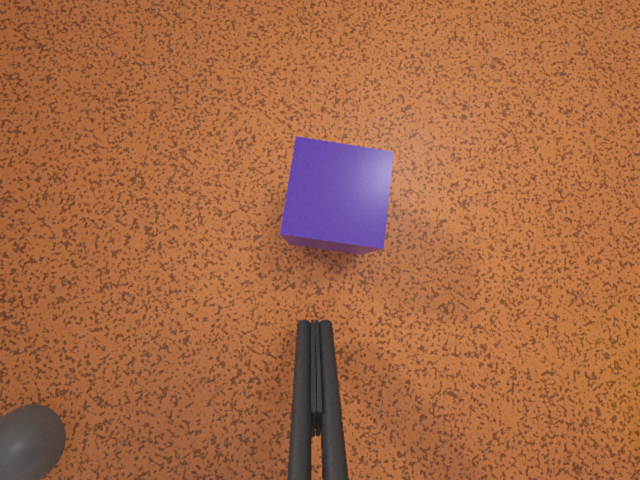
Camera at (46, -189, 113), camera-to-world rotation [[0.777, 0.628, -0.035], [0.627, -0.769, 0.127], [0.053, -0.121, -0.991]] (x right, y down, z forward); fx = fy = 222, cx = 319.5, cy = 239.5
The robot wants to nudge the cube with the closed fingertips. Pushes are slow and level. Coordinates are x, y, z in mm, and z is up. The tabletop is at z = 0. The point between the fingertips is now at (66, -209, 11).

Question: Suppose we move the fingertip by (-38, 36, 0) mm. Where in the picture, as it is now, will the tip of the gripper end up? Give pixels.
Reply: (299, 215)

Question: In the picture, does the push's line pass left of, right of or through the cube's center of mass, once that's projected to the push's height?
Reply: Left of it

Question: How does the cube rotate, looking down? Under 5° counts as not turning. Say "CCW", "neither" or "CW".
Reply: CW

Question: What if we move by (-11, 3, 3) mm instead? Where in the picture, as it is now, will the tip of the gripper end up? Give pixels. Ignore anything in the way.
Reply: (298, 310)
